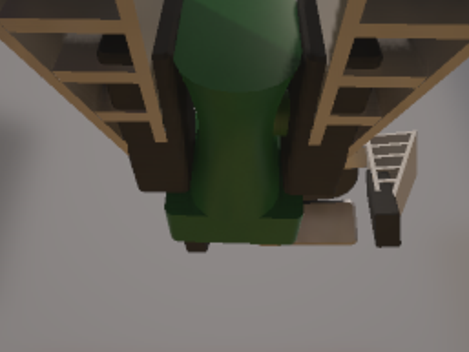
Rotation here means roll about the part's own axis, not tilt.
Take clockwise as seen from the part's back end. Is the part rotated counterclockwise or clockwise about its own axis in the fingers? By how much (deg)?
clockwise, 1°
